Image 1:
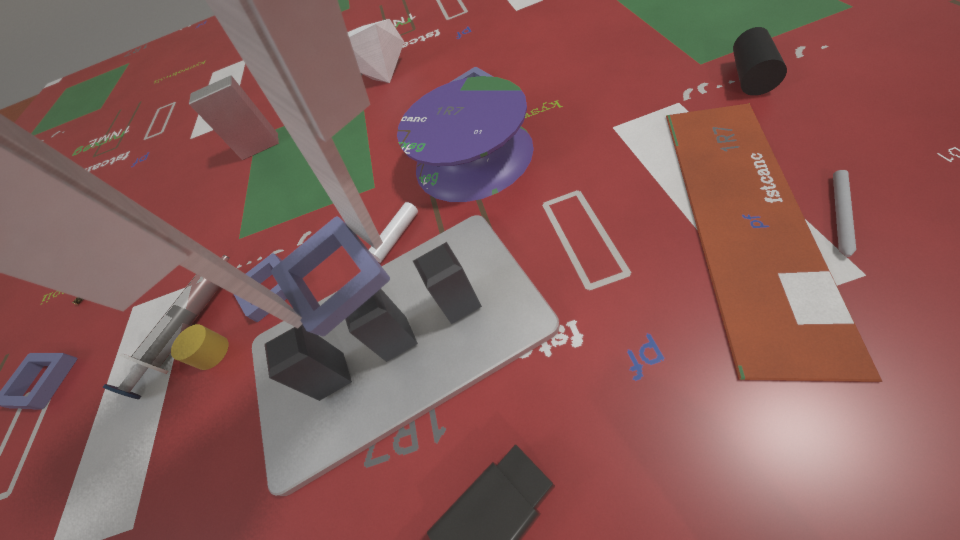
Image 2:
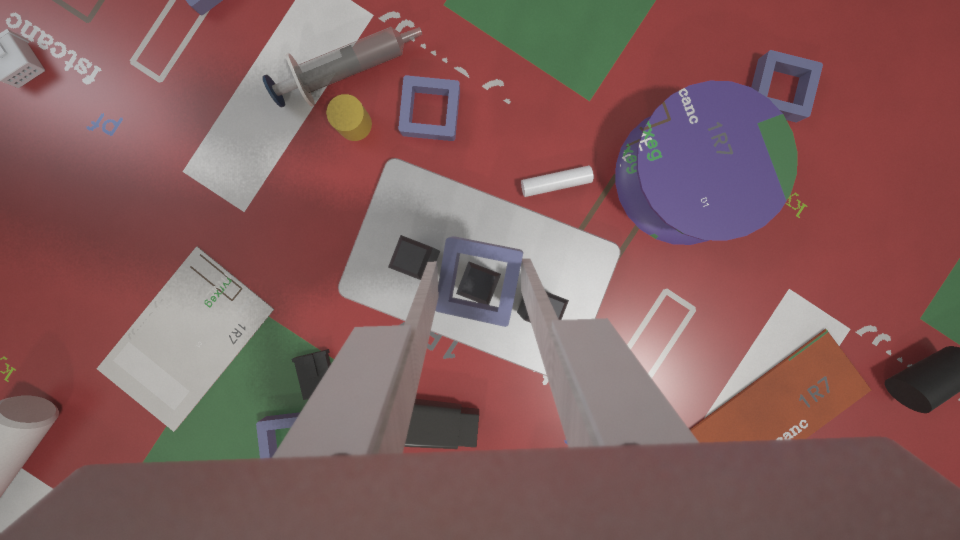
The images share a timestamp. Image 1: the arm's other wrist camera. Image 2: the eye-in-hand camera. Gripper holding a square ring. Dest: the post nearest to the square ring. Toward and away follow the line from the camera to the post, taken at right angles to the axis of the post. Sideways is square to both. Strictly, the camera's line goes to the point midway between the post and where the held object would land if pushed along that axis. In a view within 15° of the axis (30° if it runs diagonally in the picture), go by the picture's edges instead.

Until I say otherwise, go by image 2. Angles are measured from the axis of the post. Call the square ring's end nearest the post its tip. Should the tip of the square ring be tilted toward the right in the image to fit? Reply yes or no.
no
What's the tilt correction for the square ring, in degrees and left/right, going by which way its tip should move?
8° left
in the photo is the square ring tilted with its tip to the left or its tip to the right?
right
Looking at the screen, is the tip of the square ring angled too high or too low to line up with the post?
Too high
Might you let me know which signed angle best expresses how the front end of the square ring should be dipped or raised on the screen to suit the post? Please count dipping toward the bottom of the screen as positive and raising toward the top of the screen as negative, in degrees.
+9°
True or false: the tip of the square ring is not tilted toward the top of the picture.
False
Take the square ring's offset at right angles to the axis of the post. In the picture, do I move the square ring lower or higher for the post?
Move it lower in the picture.
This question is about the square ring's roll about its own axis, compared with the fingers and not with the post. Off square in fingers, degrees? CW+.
+12°
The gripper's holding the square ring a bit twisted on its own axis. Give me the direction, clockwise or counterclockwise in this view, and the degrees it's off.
Clockwise, 12°
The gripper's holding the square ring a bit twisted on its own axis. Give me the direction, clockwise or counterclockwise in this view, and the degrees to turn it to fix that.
Counterclockwise, 12°
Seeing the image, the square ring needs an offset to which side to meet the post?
The left
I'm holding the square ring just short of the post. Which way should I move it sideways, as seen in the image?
Left.
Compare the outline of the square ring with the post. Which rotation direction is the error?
Counterclockwise
